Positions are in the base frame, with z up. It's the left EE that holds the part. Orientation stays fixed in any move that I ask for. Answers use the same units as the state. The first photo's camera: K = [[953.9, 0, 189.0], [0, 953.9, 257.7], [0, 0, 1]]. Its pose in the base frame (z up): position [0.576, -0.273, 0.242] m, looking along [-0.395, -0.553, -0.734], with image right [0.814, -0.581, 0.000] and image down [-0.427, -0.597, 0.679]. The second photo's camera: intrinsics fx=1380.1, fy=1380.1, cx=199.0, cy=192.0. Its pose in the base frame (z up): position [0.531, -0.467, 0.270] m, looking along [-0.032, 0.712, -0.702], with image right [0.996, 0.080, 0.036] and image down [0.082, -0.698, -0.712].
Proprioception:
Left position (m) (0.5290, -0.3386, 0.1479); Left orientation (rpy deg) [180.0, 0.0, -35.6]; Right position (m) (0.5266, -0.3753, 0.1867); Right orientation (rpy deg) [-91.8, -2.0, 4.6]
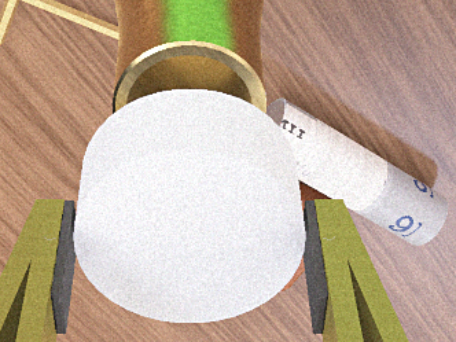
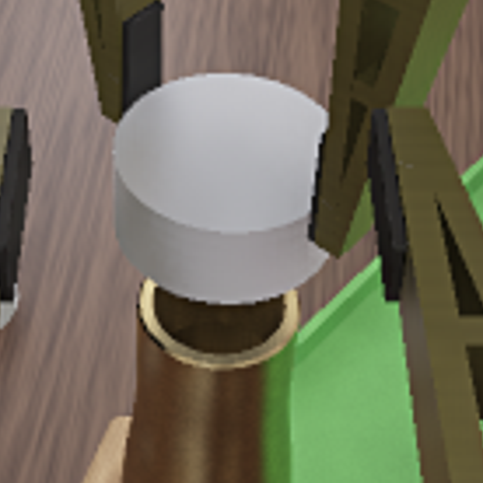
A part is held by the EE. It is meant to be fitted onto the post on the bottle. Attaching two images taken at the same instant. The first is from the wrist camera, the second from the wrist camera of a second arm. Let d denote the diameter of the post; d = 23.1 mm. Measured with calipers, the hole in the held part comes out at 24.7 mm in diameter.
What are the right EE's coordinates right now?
(0.5266, -0.3753, 0.1867)

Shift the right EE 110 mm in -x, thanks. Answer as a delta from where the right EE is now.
(-0.1100, 0.0000, 0.0000)
